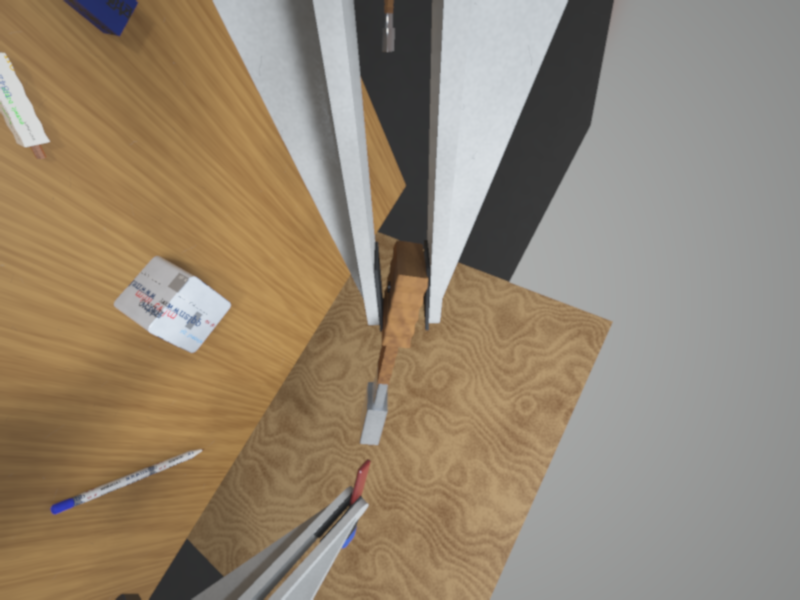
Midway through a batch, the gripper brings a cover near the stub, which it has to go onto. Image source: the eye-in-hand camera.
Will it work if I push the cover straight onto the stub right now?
No. Roll the cover 37° clockwise, as seen from its rear end. Shift the cover 1.6 mm right. Then push it straight on.
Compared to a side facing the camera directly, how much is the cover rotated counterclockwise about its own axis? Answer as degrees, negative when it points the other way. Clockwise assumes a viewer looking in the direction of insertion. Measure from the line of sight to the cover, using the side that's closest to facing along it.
11
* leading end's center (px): (369, 430)
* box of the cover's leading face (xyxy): [359, 415, 378, 445]
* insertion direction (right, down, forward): [-0.19, 0.78, 0.59]
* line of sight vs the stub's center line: 31°
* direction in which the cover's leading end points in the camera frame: [-0.19, 0.78, 0.59]
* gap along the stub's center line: 24.9 mm
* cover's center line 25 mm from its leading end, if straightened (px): (379, 388)
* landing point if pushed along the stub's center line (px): (360, 464)
